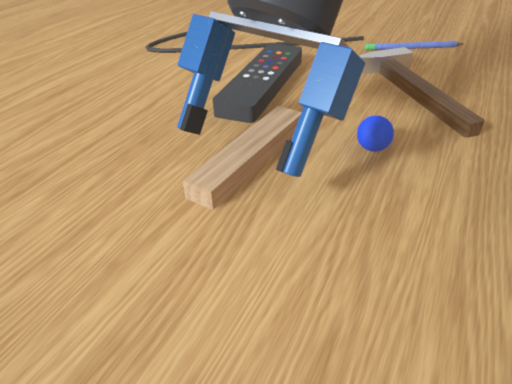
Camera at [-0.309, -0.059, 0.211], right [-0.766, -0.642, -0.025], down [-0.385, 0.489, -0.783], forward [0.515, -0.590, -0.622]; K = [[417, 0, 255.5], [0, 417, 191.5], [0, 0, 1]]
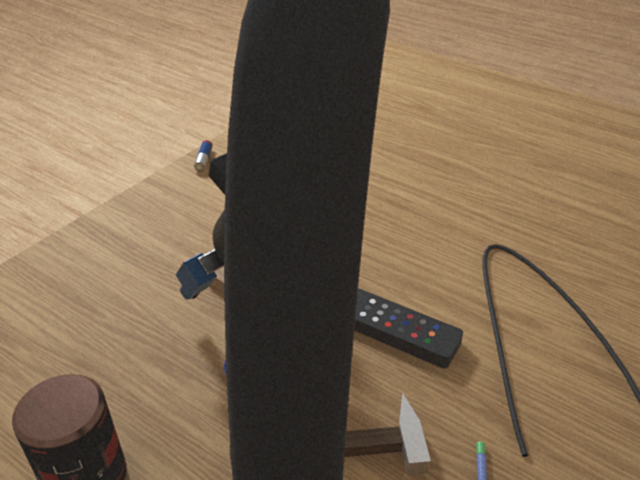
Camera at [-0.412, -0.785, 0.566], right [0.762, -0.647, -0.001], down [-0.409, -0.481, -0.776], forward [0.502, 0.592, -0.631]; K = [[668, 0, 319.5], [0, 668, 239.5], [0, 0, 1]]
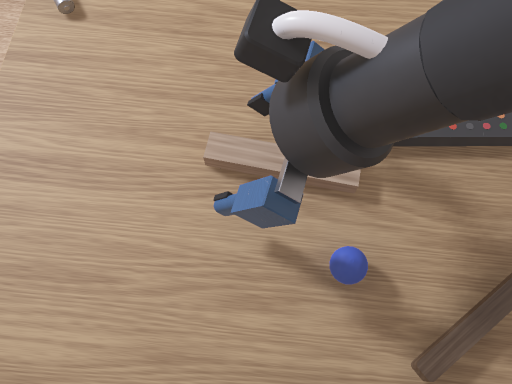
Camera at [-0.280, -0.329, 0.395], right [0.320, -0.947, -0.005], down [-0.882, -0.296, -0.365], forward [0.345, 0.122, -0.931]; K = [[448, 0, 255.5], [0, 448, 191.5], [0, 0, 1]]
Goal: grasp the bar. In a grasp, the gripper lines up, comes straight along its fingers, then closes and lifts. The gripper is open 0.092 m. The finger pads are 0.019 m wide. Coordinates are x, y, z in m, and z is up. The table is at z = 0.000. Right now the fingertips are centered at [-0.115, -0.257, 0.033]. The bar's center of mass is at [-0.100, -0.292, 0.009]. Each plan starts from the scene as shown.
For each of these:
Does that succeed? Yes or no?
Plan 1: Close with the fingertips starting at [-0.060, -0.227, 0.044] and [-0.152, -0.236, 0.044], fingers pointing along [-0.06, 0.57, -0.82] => No
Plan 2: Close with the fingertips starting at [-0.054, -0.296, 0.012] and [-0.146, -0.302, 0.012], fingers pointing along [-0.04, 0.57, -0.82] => Yes
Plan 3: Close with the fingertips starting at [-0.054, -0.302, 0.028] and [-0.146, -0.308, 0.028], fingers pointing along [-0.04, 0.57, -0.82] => No
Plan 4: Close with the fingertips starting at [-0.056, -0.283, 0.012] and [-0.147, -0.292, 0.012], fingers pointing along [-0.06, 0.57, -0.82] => Yes
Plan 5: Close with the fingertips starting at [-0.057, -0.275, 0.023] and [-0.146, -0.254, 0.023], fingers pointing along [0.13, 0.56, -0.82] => No
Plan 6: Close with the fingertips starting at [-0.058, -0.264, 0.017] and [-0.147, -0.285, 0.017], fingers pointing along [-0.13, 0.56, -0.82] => Yes
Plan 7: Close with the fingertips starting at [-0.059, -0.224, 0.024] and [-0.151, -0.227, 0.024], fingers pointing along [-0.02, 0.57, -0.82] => No
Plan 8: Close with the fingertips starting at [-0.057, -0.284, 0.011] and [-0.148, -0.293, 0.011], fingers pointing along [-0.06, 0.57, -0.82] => Yes
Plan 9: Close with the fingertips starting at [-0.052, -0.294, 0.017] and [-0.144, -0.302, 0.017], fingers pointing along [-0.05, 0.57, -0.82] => Yes
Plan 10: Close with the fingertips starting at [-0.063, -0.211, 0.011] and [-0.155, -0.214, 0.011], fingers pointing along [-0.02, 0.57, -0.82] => Yes
